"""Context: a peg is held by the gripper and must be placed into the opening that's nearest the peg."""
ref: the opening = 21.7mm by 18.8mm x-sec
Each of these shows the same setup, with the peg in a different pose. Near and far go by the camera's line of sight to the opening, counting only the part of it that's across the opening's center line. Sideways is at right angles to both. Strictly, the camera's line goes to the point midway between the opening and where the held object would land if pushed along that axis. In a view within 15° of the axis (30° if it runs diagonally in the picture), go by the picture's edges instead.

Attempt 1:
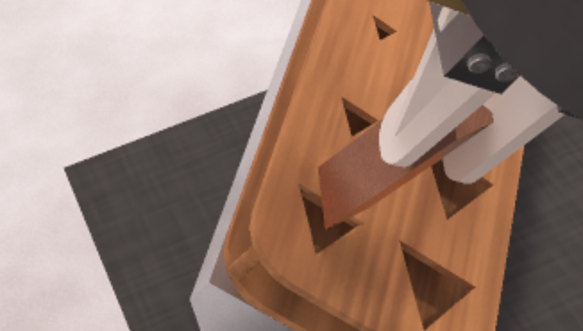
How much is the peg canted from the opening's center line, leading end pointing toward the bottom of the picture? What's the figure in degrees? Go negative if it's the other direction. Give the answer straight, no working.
-4
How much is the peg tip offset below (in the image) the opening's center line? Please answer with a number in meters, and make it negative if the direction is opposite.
-0.0024
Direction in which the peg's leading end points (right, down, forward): [-0.61, 0.42, 0.67]

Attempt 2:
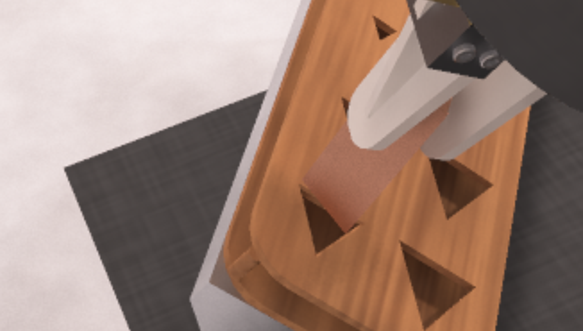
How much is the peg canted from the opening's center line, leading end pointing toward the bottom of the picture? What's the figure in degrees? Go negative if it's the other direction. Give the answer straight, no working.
+7
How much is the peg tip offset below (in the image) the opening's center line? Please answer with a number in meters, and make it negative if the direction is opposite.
-0.0031
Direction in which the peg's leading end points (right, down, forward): [-0.46, 0.53, 0.71]

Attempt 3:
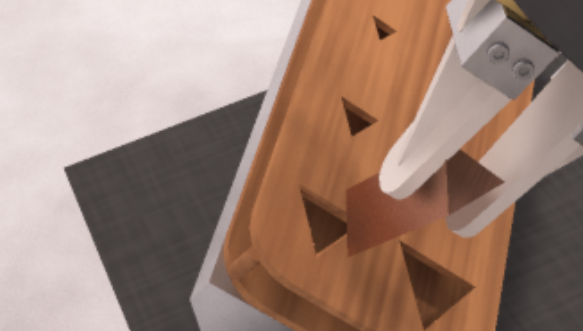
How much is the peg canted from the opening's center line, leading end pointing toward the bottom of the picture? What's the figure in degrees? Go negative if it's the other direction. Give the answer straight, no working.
-7
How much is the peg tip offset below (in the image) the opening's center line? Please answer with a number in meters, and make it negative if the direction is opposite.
+0.0079
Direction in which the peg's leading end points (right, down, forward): [-0.46, 0.24, 0.85]
